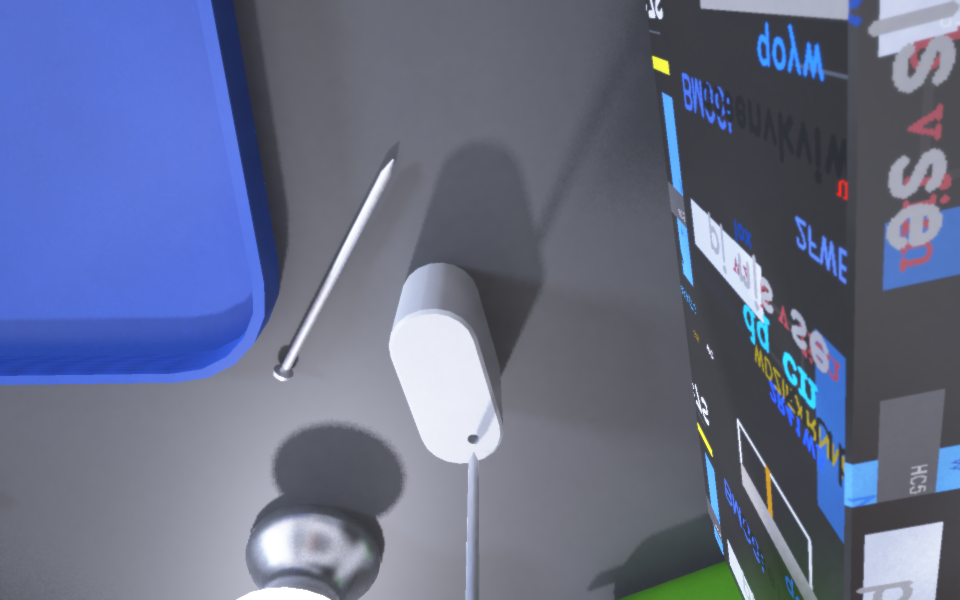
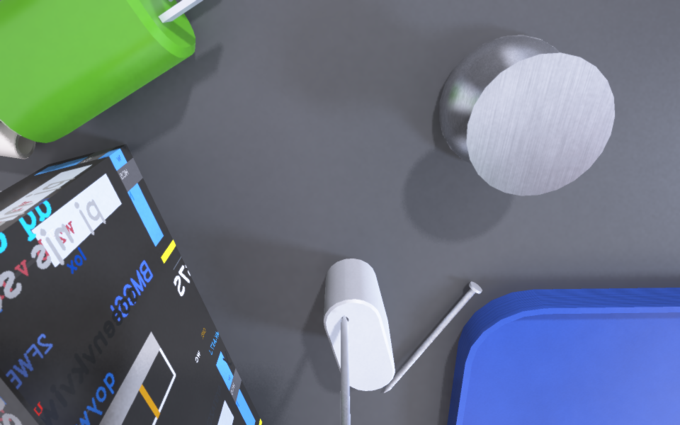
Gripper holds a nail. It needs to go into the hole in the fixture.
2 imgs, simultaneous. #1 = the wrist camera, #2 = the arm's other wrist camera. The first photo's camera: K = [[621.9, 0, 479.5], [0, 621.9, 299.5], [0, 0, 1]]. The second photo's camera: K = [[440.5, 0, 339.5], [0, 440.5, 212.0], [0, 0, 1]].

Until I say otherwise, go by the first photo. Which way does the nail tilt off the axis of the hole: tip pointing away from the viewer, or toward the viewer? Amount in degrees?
Away, 1 degree
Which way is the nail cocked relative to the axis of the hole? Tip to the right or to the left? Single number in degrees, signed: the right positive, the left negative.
0
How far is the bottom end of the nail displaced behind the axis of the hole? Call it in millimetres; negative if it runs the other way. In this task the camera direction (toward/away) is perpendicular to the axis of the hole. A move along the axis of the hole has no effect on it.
3
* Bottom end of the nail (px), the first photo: (473, 452)
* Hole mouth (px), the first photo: (473, 439)
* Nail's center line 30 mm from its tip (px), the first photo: (472, 563)
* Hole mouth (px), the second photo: (344, 319)
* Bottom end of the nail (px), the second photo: (344, 315)
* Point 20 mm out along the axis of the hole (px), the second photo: (345, 368)
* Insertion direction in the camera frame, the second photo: [0.00, -0.44, 0.90]
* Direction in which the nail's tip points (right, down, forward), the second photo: [0.00, -0.46, 0.89]
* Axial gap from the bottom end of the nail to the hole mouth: 1 mm
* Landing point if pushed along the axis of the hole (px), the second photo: (344, 313)
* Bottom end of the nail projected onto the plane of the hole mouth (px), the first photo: (473, 448)
